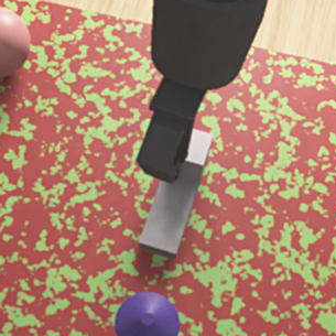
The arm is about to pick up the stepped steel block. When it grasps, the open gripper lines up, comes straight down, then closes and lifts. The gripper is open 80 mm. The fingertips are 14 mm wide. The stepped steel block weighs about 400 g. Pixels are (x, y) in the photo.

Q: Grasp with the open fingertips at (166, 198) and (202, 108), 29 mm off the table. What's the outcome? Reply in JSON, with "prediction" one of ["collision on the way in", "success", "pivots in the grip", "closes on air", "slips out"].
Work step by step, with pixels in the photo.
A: Way in: clear.
The fingers overlap it by 12 mm from their tips.
Width at the pads: 26 mm
Once gripped, the pads press on it head-on.
Weight: about 400 g
Center of mass: (179, 182), 18 mm horizontally from the middle of where it's gripped
The pads can hold that.
Answer: {"prediction": "success"}
